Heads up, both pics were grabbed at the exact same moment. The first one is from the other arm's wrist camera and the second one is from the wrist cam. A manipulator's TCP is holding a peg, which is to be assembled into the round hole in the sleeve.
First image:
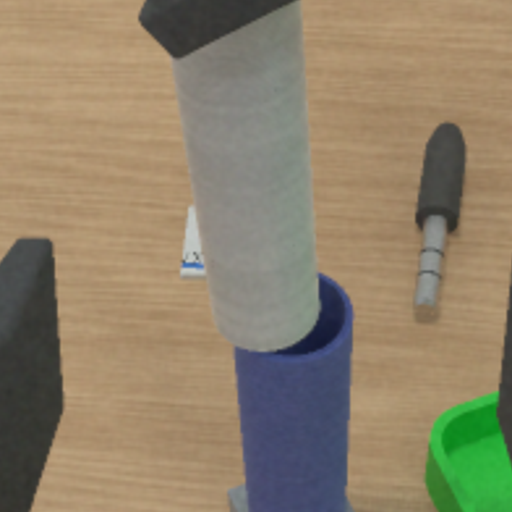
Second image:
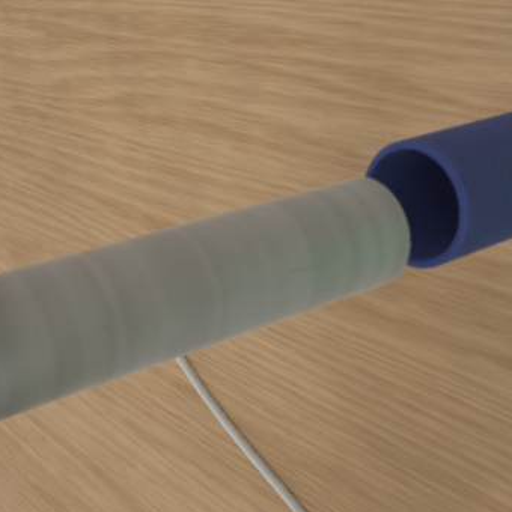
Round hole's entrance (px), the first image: (292, 312)
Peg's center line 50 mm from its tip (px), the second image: (84, 319)
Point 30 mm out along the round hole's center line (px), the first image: (289, 182)
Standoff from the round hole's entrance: 5.4 mm
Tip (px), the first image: (265, 308)
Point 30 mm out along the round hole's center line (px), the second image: (263, 252)
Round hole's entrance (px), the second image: (410, 205)
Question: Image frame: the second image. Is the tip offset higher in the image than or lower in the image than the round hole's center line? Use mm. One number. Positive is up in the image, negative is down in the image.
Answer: -1.7
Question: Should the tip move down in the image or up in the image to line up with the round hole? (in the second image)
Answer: Up
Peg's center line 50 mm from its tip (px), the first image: (238, 65)
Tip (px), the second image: (367, 231)
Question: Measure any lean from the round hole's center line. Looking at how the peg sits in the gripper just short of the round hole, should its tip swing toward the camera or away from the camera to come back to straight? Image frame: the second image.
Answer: Its tip should swing 2.3° away from the camera.
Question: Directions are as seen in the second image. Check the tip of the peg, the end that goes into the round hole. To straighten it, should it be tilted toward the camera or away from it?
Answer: Away from it
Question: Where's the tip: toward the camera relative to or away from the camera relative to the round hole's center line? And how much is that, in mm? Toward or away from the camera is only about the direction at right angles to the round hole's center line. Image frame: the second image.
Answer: Away, 5.0 mm
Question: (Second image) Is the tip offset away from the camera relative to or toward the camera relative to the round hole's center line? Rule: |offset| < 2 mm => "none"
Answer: Away
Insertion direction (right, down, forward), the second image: [0.82, -0.24, 0.52]
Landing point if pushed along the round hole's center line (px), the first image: (266, 329)
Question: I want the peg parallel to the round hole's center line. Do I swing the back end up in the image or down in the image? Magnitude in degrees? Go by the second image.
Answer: Down, 0.6 degrees
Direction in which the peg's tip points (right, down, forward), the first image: [0.03, 0.54, 0.84]
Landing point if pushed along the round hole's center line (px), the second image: (390, 223)
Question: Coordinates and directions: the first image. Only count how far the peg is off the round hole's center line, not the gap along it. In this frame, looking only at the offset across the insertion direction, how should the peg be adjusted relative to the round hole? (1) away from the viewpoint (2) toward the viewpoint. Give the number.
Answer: 1
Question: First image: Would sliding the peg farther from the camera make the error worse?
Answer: No
